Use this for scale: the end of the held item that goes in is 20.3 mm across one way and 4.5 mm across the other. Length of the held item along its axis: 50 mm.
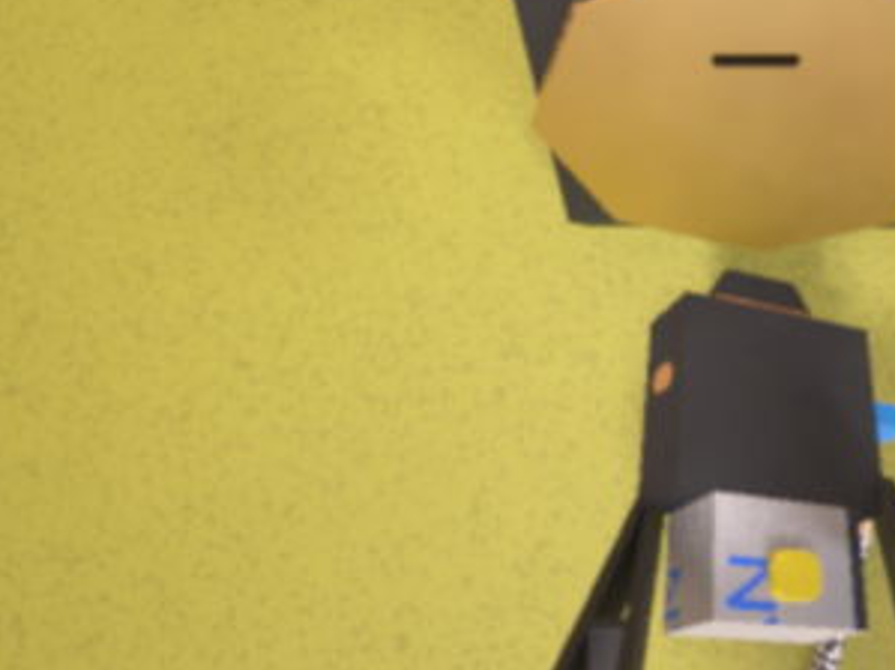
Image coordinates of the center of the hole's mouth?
(755, 60)
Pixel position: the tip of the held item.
(758, 279)
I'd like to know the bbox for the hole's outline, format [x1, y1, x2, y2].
[710, 53, 800, 67]
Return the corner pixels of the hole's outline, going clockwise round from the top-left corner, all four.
(710, 53), (800, 53), (799, 67), (711, 67)
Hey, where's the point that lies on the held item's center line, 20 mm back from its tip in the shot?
(760, 399)
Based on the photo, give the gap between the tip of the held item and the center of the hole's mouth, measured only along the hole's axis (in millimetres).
55.4 mm
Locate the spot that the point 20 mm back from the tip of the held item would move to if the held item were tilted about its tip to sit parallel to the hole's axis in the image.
(760, 395)
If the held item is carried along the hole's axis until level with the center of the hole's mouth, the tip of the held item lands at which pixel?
(755, 54)
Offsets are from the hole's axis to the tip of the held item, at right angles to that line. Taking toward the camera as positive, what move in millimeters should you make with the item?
-1.9 mm
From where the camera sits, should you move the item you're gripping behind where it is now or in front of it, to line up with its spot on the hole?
Behind
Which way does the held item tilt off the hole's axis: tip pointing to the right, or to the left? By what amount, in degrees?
0 deg
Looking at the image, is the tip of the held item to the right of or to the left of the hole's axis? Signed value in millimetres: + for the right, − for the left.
-0.1
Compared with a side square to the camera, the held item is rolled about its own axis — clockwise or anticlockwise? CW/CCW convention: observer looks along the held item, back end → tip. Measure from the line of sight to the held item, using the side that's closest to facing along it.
clockwise
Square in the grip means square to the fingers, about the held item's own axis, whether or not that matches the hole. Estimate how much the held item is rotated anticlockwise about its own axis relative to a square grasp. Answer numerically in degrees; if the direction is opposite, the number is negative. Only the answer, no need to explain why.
-28
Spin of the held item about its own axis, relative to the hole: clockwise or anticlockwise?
clockwise
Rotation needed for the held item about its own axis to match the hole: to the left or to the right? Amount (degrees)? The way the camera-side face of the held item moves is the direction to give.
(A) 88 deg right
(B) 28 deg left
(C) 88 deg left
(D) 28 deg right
B
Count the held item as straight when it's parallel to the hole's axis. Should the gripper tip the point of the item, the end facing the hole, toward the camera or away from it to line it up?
Away from it
